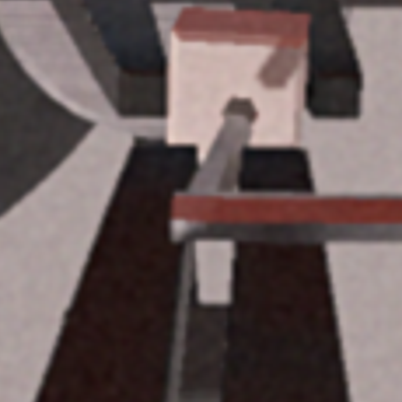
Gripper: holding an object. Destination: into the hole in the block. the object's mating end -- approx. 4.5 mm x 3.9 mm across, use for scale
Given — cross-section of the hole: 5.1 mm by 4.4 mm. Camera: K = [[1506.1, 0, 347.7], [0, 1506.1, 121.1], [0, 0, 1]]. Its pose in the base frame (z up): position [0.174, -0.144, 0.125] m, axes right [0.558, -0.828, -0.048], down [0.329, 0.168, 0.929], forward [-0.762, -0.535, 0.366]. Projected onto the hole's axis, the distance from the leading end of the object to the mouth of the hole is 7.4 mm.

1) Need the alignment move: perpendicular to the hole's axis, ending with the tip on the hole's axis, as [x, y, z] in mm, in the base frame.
[0.0, -0.1, -0.1]
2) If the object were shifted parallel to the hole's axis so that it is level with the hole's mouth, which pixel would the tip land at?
(239, 114)
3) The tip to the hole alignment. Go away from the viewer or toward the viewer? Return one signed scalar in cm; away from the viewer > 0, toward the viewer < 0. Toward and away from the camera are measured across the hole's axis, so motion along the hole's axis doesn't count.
-0.01
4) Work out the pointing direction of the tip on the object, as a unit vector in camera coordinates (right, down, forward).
[-0.02, -0.12, 0.99]
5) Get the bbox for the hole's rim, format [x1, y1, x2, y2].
[221, 96, 258, 130]
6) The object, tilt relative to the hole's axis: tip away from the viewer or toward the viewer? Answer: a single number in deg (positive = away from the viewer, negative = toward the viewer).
+9
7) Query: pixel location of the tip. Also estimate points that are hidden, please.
(235, 130)
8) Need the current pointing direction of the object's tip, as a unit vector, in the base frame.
[-0.81, -0.53, 0.25]
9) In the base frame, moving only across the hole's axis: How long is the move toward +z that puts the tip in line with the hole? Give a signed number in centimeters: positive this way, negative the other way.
-0.01
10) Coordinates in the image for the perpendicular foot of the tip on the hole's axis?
(236, 129)
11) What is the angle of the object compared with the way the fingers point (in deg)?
28°
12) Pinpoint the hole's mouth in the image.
(239, 113)
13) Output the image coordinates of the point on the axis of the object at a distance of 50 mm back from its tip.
(208, 198)
